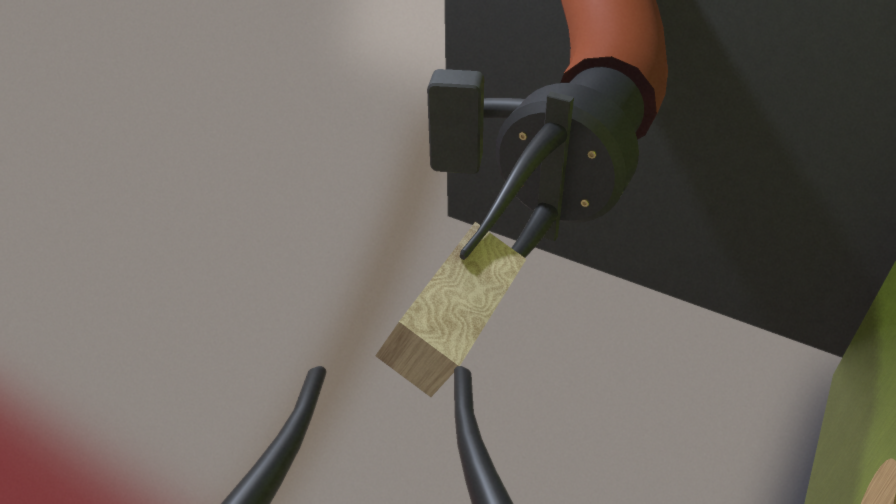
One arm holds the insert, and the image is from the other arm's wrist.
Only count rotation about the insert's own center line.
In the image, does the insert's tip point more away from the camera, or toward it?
toward

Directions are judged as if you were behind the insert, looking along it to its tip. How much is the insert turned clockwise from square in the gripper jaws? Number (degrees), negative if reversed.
-26
